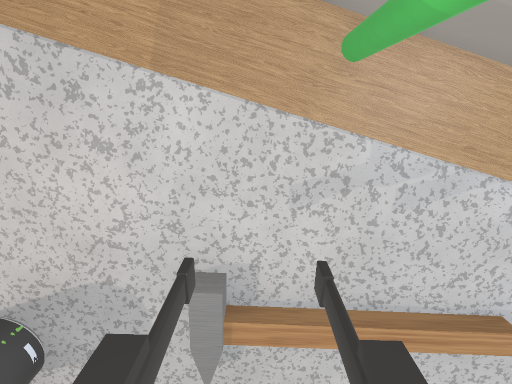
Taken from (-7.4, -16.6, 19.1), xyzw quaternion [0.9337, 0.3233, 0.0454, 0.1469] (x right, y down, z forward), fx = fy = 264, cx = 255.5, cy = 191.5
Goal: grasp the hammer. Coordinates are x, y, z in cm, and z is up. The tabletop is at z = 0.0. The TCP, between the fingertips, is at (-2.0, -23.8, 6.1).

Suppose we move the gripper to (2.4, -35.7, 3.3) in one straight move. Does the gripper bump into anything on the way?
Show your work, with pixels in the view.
Path of the gripper's tip: (255, 273) to (207, 380)
Height above the table: 6.1 cm to 3.3 cm
Nothing is in the way.
Answer: No

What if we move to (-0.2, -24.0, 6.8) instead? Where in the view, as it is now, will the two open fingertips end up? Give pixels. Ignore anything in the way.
(216, 299) and (339, 302)

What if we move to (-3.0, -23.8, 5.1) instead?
(184, 253) and (299, 256)

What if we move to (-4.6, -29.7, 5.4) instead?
(111, 307) and (219, 309)

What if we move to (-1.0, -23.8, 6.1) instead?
(209, 281) and (328, 283)
